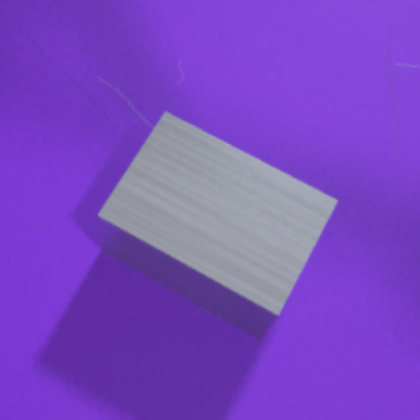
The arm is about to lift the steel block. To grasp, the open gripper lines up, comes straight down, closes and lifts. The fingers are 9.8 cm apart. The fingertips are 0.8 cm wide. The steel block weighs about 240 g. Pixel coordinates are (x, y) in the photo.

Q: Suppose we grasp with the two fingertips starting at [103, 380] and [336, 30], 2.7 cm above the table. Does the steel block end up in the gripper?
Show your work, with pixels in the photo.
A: Way in: clear.
Between the pads: nothing. They close 0.3 cm short of it.
Answer: No.
